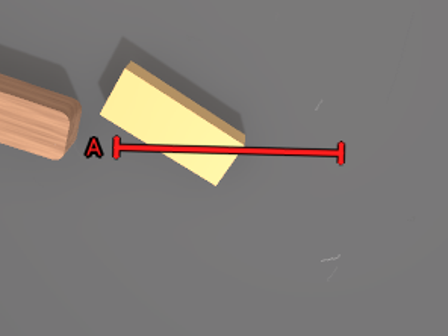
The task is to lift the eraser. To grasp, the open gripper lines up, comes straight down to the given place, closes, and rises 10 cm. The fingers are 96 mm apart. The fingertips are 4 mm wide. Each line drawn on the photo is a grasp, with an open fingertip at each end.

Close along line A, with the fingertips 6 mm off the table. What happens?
It slips out as the fingers close.
